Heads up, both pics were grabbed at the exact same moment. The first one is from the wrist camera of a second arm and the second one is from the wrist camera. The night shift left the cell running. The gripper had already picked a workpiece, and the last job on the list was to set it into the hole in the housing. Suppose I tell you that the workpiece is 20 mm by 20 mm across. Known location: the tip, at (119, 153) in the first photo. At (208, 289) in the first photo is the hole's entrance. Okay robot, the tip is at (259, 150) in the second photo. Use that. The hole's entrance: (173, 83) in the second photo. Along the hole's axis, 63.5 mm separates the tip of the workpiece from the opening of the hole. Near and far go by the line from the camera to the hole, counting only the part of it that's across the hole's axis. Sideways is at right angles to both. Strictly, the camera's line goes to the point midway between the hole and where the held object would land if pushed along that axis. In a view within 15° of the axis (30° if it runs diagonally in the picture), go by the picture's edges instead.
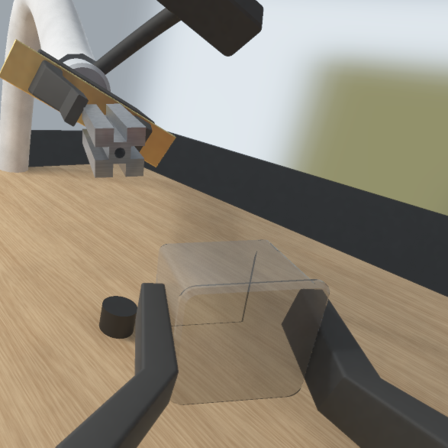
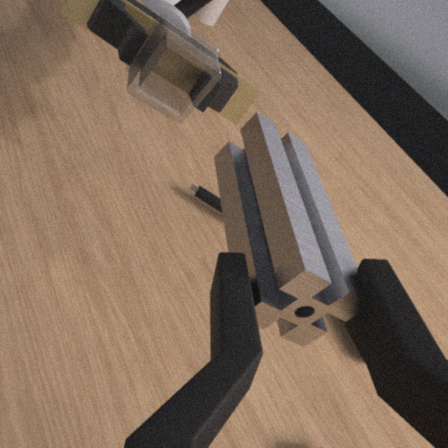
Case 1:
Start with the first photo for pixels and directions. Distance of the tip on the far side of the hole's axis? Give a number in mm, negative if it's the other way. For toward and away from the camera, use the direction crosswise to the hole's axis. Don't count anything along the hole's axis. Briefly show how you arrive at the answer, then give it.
The first photo: tip at (119, 153), hole at (208, 289)
The second photo: tip at (259, 150), hole at (173, 83)
Let g be the gap along the axis, d the offset away from the first photo's camera, and s the offset to the right in the first photo
s ≈ -0.1 mm
In the first photo it looks 61.7 mm out along the axis: 0.65 g - 0.76 d = 61.7
In the second photo it looks 25.6 mm across the axis (right is positive): -0.95 d - 0.32 s = 25.6
Solving: g = 63.5 mm, d = -26.9 mm
Final answer: -26.9
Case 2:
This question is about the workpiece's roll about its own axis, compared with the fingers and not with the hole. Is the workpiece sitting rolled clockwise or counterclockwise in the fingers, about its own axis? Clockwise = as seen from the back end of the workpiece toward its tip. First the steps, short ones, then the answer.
Across its tip, its midline runs from (94, 153) to (144, 152)
Square in the fingers, that would run from (98, 140) to (140, 164)
So it's rolled about 31° clockwise
Final answer: Clockwise
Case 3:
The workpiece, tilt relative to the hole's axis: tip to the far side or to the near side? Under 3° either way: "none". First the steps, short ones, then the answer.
Tip at (119, 153)
50 mm back along its center line: (103, 127)
If it were straight, that would be at (103, 127)
The difference has a component of 0.0 px to the near side
At about 1.93 px/mm, that's 0.0 / 1.93 = 0.0 mm
Its back end leans asin(0.0 / 50) = 0° that way
Final answer: none
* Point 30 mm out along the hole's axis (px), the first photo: (176, 240)
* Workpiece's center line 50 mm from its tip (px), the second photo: (294, 277)
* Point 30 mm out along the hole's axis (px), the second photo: (175, 120)
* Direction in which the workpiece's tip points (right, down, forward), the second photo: [0.01, -0.64, 0.77]
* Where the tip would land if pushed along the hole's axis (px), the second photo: (233, 61)
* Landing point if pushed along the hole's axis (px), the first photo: (162, 218)
